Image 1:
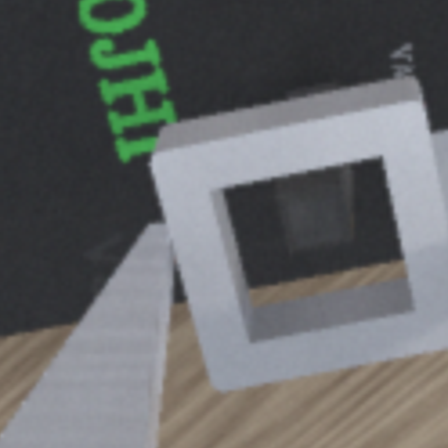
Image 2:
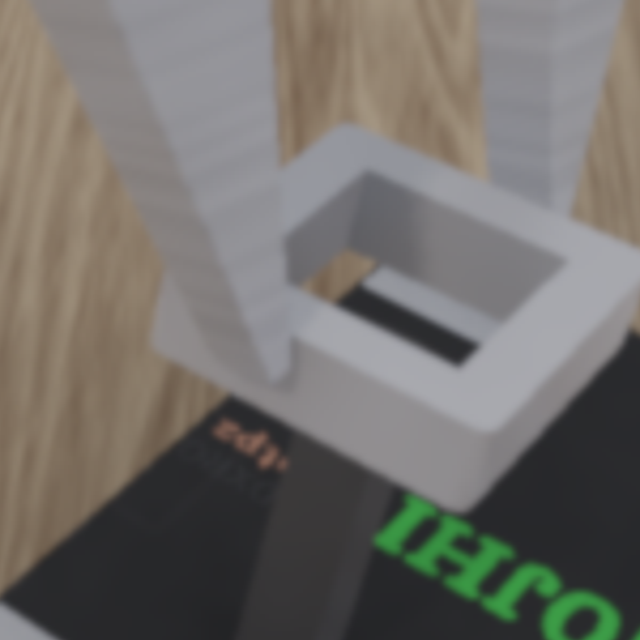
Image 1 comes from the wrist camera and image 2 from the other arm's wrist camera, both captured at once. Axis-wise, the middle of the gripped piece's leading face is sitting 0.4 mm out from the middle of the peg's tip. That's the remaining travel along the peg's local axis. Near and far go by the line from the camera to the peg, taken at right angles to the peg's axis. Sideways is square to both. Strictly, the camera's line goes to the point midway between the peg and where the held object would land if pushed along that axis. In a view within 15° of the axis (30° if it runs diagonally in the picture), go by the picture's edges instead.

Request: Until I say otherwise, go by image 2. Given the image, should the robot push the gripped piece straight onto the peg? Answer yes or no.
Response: Yes. It's lined up and straight, so push it straight on.

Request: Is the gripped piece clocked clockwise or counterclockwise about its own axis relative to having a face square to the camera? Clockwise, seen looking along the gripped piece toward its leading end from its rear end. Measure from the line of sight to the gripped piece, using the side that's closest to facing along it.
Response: Clockwise

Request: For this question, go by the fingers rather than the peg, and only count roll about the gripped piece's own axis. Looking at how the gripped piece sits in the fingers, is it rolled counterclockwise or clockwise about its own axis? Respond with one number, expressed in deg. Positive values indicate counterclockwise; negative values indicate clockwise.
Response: 12
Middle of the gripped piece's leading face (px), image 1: (314, 219)
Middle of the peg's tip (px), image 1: (315, 222)
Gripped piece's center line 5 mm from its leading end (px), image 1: (314, 238)
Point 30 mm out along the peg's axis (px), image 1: (312, 357)
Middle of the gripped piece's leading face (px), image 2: (386, 343)
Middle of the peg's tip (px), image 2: (380, 344)
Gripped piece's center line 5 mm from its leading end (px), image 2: (400, 294)
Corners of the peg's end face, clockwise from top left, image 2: (335, 344), (368, 315), (424, 344), (392, 374)
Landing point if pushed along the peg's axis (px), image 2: (385, 347)
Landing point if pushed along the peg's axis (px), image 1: (314, 218)
